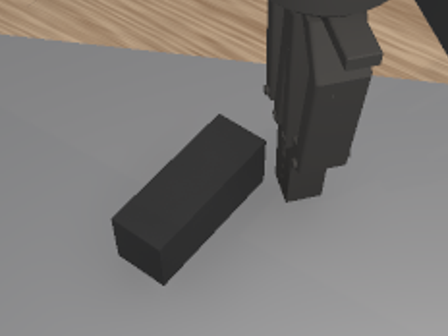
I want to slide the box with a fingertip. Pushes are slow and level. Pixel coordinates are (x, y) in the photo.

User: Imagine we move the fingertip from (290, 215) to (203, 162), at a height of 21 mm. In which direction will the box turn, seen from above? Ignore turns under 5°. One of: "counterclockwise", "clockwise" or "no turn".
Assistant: counterclockwise
